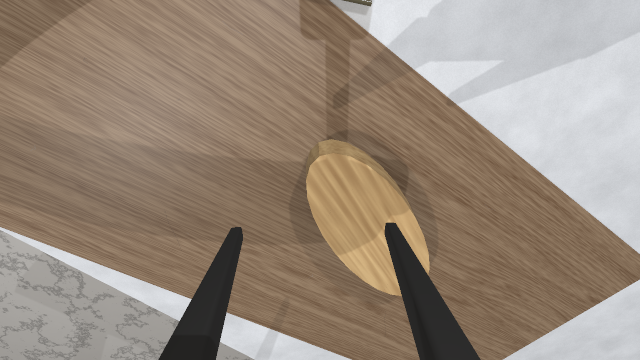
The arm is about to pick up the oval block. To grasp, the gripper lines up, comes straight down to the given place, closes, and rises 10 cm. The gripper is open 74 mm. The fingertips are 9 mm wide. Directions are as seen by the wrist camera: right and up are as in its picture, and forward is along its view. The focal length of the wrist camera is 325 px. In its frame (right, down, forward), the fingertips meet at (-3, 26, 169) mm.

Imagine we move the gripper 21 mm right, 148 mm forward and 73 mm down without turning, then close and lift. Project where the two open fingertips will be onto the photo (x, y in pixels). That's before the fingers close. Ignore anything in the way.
(300, 282) and (375, 280)

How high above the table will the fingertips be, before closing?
11 mm

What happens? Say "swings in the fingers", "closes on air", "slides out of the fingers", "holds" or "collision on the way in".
collision on the way in

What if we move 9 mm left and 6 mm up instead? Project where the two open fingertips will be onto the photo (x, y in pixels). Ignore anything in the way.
(225, 220) and (368, 216)

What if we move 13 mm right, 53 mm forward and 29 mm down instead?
(280, 261) and (388, 258)

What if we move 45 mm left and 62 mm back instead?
(58, 262) and (286, 254)

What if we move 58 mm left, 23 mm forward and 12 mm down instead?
(154, 246) and (280, 242)

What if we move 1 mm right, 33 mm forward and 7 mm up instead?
(256, 212) and (375, 209)

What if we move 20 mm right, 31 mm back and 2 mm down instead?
(272, 249) and (446, 243)

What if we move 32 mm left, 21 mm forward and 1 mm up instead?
(195, 224) and (322, 221)

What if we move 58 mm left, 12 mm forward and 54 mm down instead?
(142, 326) and (277, 321)
